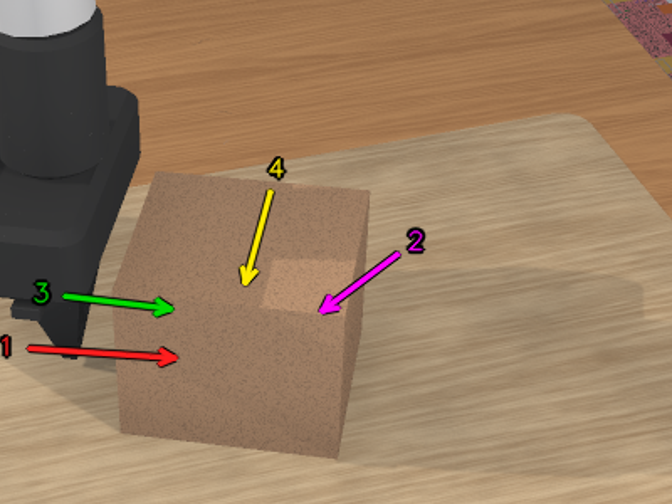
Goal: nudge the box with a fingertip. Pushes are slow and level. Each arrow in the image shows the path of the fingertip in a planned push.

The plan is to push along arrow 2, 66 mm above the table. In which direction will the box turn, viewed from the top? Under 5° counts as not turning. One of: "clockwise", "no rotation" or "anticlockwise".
clockwise
